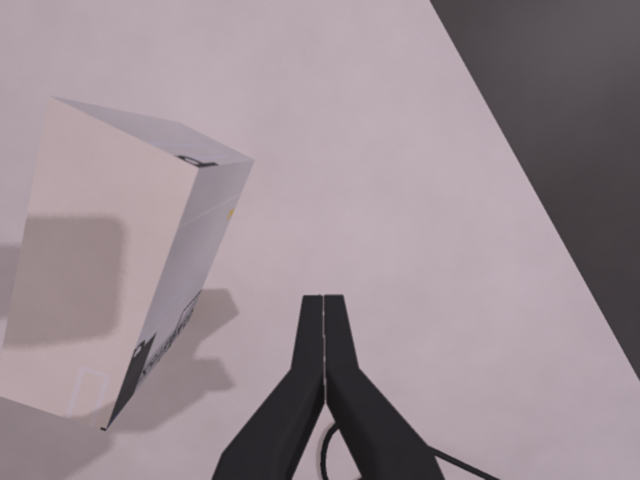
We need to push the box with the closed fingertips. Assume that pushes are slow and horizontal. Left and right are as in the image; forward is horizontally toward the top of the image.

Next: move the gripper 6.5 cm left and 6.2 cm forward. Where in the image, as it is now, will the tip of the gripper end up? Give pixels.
[95, 125]

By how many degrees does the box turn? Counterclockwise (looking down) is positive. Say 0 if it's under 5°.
36

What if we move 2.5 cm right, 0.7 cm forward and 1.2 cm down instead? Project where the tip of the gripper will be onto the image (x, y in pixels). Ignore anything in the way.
[387, 279]

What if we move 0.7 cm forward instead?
[324, 295]

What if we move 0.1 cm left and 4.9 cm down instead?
[321, 261]

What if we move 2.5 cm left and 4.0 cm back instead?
[259, 401]
